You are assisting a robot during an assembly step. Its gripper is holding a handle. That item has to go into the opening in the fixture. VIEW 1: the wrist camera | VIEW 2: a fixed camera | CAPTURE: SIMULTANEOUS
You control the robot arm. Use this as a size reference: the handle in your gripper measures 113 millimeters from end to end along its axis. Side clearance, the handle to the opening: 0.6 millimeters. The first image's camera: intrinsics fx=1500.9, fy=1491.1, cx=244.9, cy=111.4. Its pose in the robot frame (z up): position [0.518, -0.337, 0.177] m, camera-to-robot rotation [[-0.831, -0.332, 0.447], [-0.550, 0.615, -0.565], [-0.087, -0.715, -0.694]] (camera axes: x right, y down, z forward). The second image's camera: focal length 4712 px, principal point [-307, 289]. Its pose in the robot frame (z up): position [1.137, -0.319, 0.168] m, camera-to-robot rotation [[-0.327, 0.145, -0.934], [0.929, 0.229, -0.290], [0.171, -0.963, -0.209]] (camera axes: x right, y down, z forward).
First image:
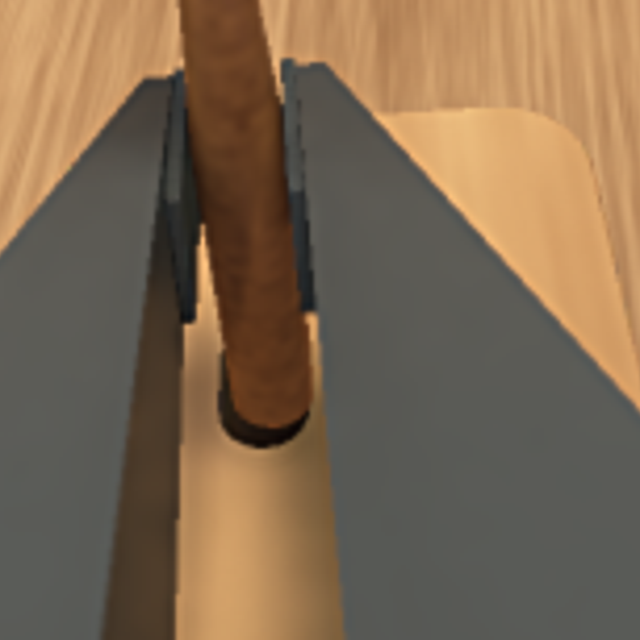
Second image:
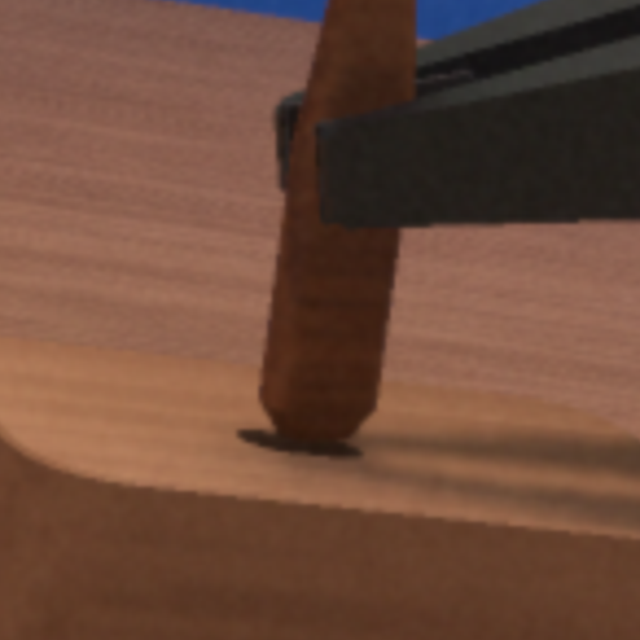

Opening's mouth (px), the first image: [263, 385]
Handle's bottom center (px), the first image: [275, 394]
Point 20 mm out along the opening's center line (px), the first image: [247, 268]
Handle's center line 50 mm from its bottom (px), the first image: [221, 23]
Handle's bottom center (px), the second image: [313, 434]
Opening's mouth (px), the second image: [299, 444]
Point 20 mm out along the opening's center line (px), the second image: [332, 285]
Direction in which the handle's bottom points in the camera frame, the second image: [-0.10, 0.96, 0.25]
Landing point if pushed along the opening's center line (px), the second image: [311, 442]
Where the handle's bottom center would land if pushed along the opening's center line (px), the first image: [276, 400]

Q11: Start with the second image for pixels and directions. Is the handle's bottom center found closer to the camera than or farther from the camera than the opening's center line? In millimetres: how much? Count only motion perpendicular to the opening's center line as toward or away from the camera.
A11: Farther, 2.1 mm

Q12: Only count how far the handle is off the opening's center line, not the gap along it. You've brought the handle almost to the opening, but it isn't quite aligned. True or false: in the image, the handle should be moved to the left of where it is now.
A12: True

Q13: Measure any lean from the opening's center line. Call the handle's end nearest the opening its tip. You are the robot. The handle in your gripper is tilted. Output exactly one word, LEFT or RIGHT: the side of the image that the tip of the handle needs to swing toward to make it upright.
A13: LEFT

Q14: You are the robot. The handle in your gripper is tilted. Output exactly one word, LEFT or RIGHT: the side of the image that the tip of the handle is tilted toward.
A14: RIGHT

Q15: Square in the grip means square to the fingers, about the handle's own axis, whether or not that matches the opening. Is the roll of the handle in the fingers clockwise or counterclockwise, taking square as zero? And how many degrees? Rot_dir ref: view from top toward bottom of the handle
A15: 0°

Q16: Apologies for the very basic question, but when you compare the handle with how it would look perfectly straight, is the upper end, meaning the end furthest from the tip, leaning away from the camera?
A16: No

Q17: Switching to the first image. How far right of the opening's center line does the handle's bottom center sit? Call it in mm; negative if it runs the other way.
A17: +1.2

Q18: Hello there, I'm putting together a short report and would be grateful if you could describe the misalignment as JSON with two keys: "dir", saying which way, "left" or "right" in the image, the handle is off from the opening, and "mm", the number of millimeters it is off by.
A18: {"dir": "right", "mm": 1.2}

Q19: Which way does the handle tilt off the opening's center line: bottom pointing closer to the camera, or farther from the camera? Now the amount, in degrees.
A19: Closer, 5°
